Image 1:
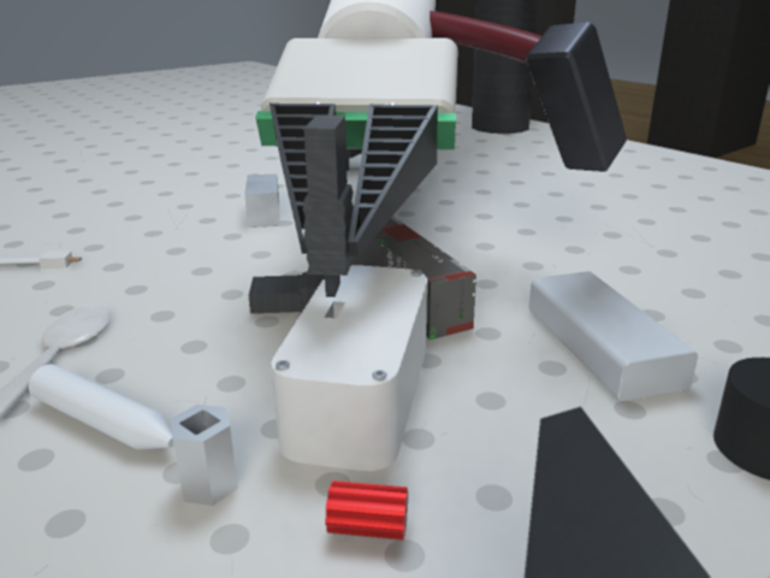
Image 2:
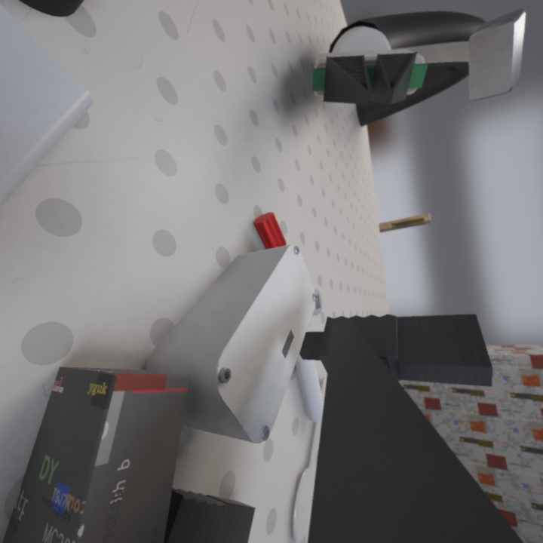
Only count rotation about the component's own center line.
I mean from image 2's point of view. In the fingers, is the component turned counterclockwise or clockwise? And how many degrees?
0.0°
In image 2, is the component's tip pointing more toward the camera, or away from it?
Away
